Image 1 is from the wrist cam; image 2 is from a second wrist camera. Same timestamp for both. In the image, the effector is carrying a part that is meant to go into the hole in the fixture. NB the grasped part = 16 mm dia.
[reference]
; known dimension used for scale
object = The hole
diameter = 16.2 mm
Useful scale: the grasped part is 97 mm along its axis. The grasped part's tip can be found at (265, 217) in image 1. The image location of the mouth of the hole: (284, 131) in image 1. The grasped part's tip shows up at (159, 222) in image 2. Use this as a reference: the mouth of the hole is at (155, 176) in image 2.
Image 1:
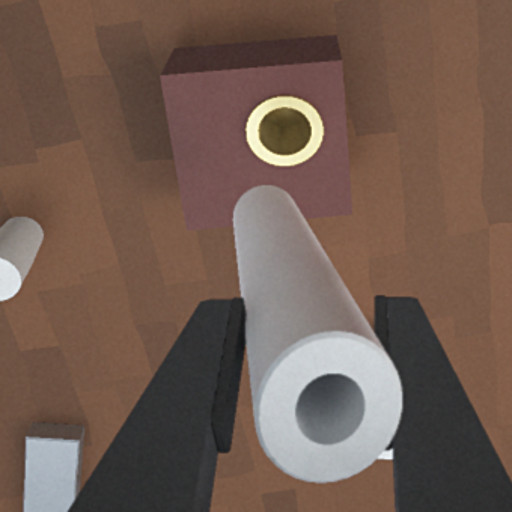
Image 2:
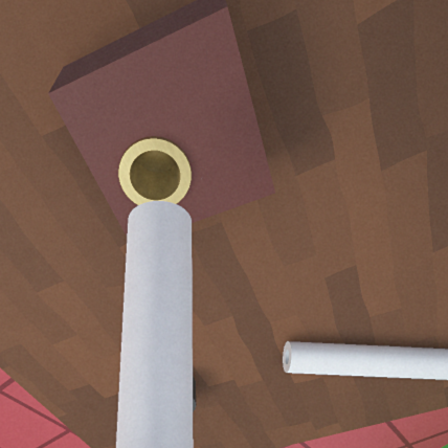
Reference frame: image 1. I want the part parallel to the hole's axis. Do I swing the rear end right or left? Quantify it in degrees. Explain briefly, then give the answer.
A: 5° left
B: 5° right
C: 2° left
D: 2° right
Leading end at (265, 217)
50 mm back along its center line: (285, 276)
If it were straight, that would be at (255, 371)
The difference has a component of 26.2 px right
At about 5.68 px/mm, that's 26.2 / 5.68 = 4.6 mm
Its rear end leans asin(4.6 / 50) = 5° that way, so its leading end points left
So: A
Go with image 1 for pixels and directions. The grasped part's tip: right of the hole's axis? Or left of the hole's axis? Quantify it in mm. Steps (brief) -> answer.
Leading end at (265, 217), hole at (284, 131)
Gap along the axis ≈ 38.5 mm
Pushed straight in, it lands at (270, 146)
Its miss has a component of 14.2 px left
Scale that way ≈ 3.33 px/mm
Offset = 14.2 / 3.33 = 4.3 mm
So: left, 4.3 mm
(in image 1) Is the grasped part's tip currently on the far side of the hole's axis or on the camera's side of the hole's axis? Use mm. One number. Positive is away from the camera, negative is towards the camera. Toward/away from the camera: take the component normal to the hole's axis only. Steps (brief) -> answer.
Image 1: leading end at (265, 217), hole at (284, 131)
Image 2: leading end at (159, 222), hole at (155, 176)
Let g be the gap along the axis, d the offset away from image 1's camera, and s the offset to the right in image 1
s ≈ -4.3 mm
In image 1 it looks 21.2 mm out along the axis: 0.43 g + 0.9 d + 0.02 s = 21.2
In image 2 it looks 10.6 mm out along the axis: 0.43 g - 0.85 d + 0.32 s = 10.6
Solving: g = 38.4 mm, d = 5.3 mm
So: 5.3
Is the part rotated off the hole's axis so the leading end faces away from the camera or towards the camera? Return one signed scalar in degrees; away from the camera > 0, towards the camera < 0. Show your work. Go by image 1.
Leading end at (265, 217)
50 mm back along its center line: (285, 276)
If it were straight, that would be at (255, 371)
The difference has a component of 81.3 px towards the camera
At about 4.56 px/mm, that's 81.3 / 4.56 = 17.8 mm
Its rear end leans asin(17.8 / 50) = 21° that way, so its leading end points away from the camera
So: 21
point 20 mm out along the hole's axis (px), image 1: (284, 163)
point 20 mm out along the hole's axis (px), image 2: (152, 208)
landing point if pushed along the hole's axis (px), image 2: (163, 156)
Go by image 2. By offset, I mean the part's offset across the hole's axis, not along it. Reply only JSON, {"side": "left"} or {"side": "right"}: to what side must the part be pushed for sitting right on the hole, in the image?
{"side": "left"}
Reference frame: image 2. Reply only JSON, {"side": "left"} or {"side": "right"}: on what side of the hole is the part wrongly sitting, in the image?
{"side": "right"}
